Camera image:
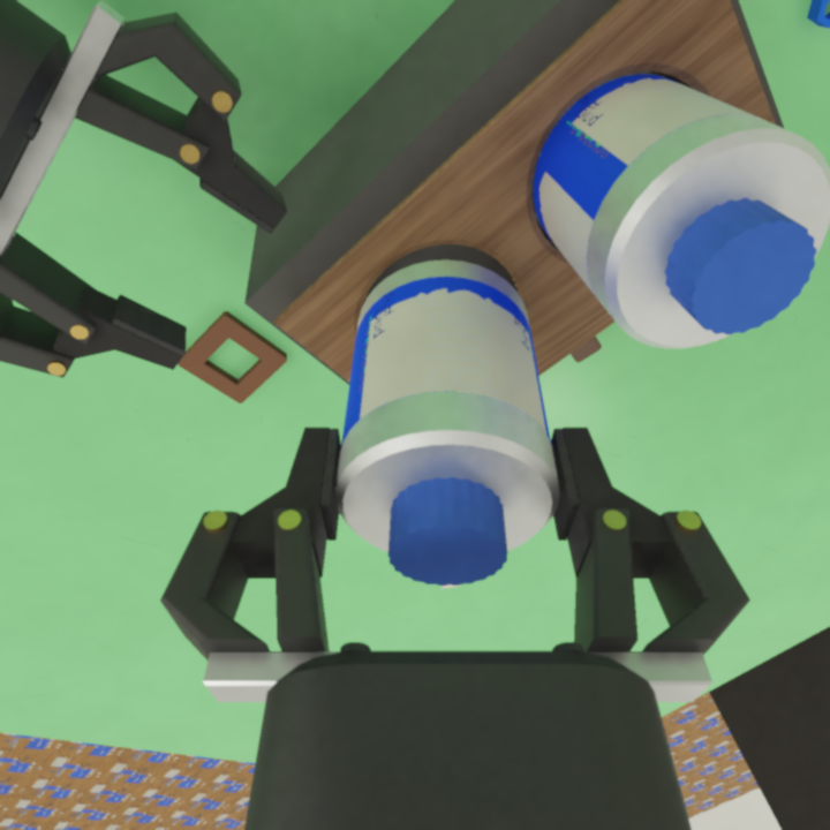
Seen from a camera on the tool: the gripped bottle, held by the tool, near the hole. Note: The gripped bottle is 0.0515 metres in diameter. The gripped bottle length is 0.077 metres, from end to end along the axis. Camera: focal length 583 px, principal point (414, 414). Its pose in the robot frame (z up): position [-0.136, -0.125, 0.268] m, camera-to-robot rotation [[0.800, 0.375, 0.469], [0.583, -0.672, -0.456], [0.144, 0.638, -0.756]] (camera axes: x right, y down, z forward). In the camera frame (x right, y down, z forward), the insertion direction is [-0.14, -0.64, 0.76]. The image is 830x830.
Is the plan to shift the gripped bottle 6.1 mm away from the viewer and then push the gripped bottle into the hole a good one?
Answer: Not yet. Tilt the gripped bottle's rear end 11° to the right and 4° toward the viewer, pivoting on its leading end. Then make that move, and push it straight in.
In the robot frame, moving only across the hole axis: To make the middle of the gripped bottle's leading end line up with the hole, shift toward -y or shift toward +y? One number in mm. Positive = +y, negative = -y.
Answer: -3.3
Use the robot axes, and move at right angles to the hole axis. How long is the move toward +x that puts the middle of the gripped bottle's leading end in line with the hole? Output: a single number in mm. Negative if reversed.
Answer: +5.1
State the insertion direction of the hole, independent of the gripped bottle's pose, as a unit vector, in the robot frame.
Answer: [0.00, 0.00, -1.00]
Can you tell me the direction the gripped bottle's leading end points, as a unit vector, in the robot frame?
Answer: [0.06, 0.19, -0.98]
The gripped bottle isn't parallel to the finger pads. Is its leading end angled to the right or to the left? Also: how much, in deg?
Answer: right, 1°
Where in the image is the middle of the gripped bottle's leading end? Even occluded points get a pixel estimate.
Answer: (442, 330)
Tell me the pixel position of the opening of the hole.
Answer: (441, 323)
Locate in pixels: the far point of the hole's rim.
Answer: (462, 382)
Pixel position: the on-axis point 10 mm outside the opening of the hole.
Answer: (447, 339)
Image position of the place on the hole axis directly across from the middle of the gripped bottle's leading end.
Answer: (449, 345)
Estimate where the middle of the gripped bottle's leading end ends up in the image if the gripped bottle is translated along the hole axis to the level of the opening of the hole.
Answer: (435, 308)
